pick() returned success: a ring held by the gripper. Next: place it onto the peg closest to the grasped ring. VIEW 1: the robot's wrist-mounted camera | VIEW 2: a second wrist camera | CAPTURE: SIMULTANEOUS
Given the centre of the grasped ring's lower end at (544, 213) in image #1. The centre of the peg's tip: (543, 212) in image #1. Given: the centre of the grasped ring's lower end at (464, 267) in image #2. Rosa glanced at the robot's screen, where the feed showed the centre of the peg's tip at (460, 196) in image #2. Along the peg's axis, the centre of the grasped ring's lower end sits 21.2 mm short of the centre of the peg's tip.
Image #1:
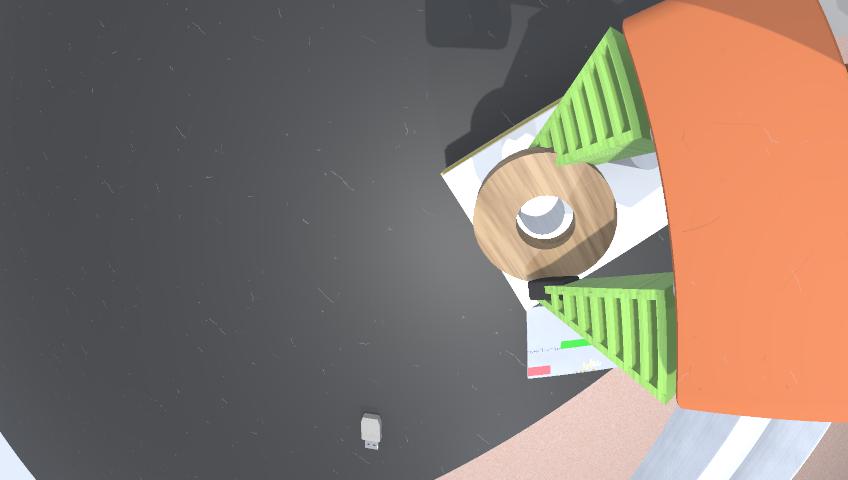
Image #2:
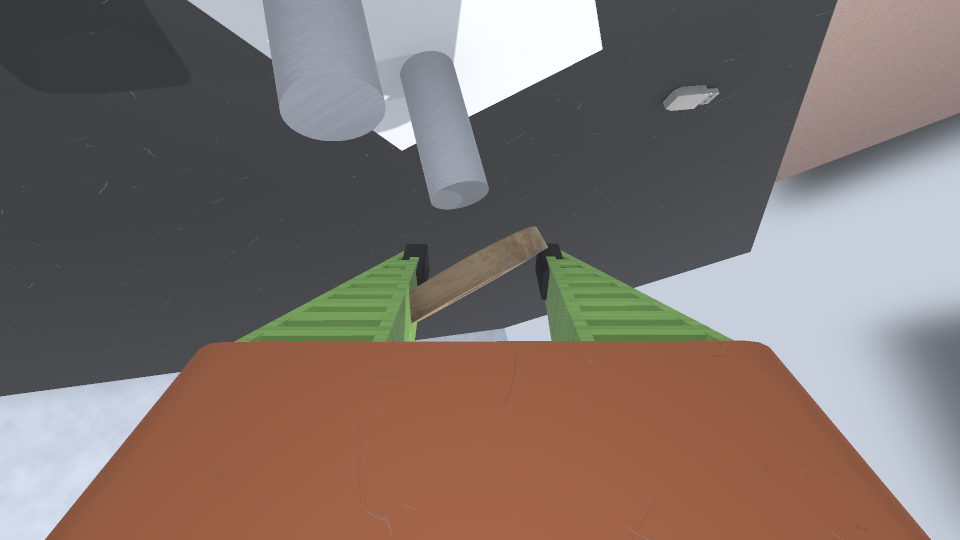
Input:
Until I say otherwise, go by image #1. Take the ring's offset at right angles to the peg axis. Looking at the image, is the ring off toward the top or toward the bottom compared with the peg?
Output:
It's off toward the top of the image.

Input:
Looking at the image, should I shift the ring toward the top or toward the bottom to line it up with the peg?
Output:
Shift it toward the bottom of the image.

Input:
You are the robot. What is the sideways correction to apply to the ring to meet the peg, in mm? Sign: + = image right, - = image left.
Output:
+3 mm

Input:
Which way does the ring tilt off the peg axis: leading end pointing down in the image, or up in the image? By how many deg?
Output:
Up, 16°

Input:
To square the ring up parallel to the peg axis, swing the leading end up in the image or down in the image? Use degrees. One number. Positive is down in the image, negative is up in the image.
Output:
16

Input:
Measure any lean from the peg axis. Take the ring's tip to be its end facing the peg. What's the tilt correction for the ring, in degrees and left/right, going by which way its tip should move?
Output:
6° left

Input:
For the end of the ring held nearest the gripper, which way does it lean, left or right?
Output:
left
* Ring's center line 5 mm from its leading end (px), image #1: (545, 220)
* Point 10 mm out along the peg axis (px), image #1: (547, 217)
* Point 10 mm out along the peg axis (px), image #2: (468, 226)
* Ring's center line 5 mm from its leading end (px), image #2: (473, 282)
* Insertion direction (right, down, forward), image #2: [-0.25, -0.94, 0.23]
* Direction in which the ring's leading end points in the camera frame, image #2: [-0.49, -0.87, 0.06]
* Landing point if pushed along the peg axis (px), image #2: (448, 202)
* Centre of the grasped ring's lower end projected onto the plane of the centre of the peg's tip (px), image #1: (535, 203)
